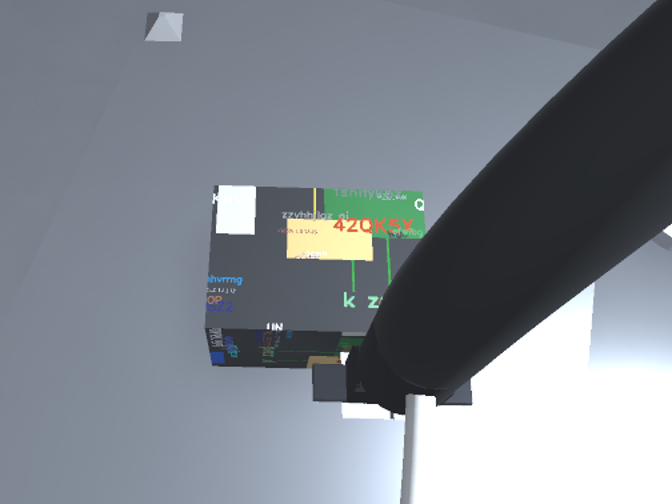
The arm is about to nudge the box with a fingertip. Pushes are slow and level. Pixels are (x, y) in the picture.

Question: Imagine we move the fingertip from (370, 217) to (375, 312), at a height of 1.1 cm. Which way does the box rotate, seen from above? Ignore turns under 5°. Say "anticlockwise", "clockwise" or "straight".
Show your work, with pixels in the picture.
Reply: In the picture, it goes mostly down.
The center of mass is at (313, 281). Projected to the push's height, it's at (309, 299).
The push's line passes right of the center of mass.
Pushing down, right of the center of mass, turns it clockwise.
Answer: clockwise
